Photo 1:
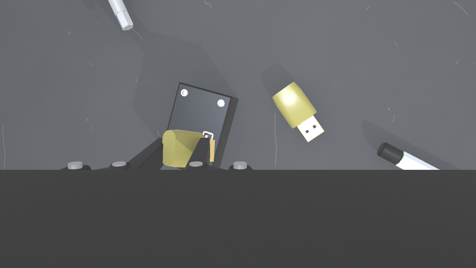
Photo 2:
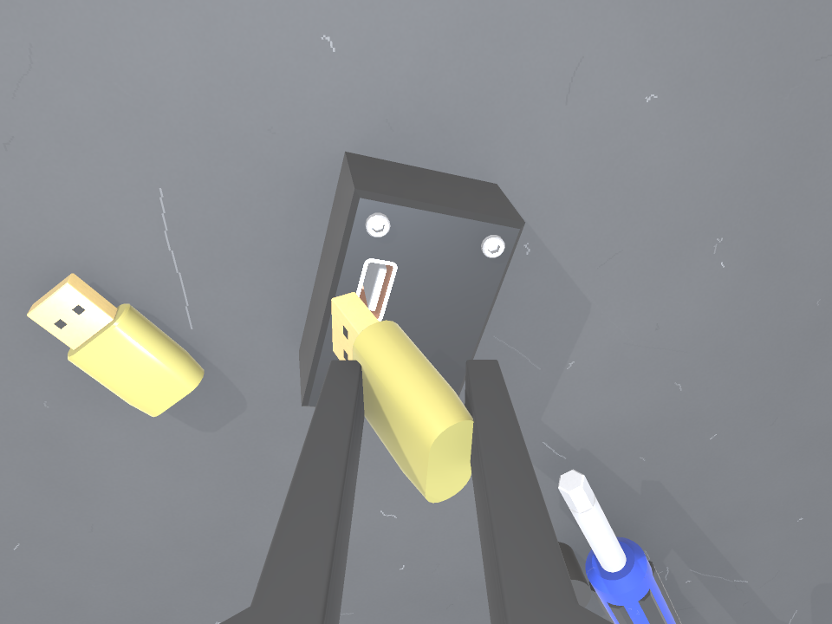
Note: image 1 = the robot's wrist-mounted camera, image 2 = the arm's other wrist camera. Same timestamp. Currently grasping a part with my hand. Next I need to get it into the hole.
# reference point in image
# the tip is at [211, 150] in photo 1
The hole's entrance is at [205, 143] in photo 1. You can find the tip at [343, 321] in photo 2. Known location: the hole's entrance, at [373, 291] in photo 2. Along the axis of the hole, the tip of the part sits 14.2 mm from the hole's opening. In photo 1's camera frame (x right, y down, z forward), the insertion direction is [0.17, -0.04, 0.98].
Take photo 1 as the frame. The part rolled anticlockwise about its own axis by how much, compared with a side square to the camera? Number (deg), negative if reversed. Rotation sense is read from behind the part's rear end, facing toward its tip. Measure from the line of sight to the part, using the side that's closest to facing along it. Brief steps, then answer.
Across its tip, its midline runs from [210, 161] to [211, 139]
Square to the camera, that would run from [210, 161] to [212, 139]
So it's rolled about 1° anticlockwise
Answer: 1

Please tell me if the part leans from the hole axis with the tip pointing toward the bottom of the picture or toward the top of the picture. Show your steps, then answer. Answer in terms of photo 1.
Tip at [211, 150]
30 mm back along its center line: [175, 148]
If it were straight, that would be at [195, 156]
The difference has a component of 7.4 px toward the top of the picture
At about 2.1 px/mm, that's 7.4 / 2.1 = 3.5 mm
Its rear end leans asin(3.5 / 30) = 7° that way, so its tip points toward the bottom of the picture
Answer: Down

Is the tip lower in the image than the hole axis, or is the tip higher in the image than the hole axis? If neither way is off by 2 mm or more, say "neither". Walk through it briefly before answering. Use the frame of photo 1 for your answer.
Tip at [211, 150], hole at [205, 143]
Gap along the axis ≈ 14.2 mm
Pushed straight in, it lands at [217, 148]
Its miss has a component of 4.8 px toward the bottom of the picture
Scale that way ≈ 1.67 px/mm
Offset = 4.8 / 1.67 = 2.9 mm
Answer: Lower

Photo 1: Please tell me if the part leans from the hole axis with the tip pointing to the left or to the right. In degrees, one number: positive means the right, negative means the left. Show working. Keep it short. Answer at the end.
Tip at [211, 150]
30 mm back along its center line: [175, 148]
If it were straight, that would be at [195, 156]
The difference has a component of 21.0 px to the left
At about 2.02 px/mm, that's 21.0 / 2.02 = 10.4 mm
Its rear end leans asin(10.4 / 30) = 20° that way, so its tip points to the right
Answer: 20

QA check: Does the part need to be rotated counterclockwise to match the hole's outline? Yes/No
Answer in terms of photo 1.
No

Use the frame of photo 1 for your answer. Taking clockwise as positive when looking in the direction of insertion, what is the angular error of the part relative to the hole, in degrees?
-15°
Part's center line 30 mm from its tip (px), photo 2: [431, 437]
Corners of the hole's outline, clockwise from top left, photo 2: [368, 261], [394, 265], [378, 319], [353, 316]
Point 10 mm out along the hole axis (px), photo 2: [380, 318]
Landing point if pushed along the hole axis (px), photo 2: [337, 281]

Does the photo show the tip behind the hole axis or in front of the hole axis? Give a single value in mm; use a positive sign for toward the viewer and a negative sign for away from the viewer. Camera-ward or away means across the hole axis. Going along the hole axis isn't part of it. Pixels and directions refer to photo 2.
3.7

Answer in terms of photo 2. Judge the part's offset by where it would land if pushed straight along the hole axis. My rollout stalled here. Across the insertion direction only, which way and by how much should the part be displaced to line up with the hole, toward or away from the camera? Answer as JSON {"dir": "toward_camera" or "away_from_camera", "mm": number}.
{"dir": "away_from_camera", "mm": 3.7}
